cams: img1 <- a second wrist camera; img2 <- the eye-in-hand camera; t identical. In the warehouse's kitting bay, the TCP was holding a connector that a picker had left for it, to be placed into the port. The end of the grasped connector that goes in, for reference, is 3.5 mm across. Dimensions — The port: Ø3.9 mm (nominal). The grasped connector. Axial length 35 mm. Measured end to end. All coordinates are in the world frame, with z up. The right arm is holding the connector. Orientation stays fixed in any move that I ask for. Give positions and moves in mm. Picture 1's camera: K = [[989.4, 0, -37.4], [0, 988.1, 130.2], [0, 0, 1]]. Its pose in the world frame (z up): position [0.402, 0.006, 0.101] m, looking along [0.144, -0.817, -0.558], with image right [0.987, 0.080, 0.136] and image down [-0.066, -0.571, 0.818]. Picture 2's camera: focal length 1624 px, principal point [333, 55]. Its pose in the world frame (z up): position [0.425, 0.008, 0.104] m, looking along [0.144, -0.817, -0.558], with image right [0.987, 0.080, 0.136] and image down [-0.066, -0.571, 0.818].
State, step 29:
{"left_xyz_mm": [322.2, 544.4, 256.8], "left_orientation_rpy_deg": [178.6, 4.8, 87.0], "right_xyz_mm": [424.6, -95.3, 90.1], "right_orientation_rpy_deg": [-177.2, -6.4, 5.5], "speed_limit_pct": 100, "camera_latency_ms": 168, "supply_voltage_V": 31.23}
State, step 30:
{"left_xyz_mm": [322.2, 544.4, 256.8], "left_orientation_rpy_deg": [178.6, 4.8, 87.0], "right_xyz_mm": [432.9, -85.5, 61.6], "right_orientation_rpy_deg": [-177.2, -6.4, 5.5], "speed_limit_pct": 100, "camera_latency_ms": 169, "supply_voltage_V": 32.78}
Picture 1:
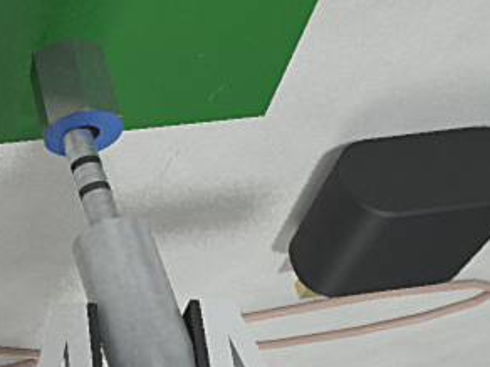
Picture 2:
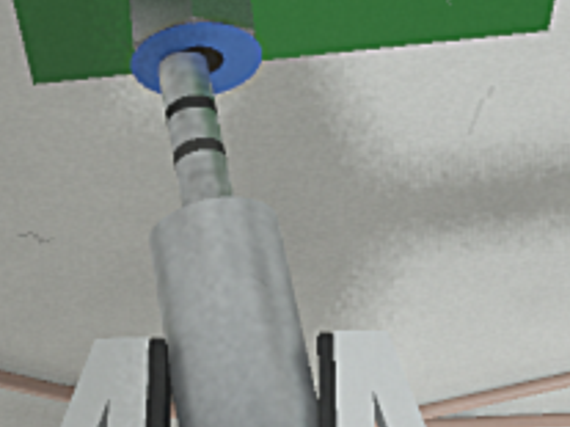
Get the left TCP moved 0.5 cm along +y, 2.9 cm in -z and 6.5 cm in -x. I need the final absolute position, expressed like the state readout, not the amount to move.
[257.2, 549.4, 227.8]

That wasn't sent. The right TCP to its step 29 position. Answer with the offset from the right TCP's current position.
[-8.3, -9.8, 28.5]

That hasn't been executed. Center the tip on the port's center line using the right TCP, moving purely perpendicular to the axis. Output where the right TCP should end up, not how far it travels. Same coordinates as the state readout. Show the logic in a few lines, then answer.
Now at [432.9, -85.5, 61.6]
Move by [1.1, -0.5, 0.0]
x: 432.9 + 1.1 = 434.0
y: -85.5 - 0.5 = -86.0
z: 61.6 + 0.0 = 61.6
So: [434.0, -86.0, 61.6]

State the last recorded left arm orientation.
[178.6, 4.8, 87.0]
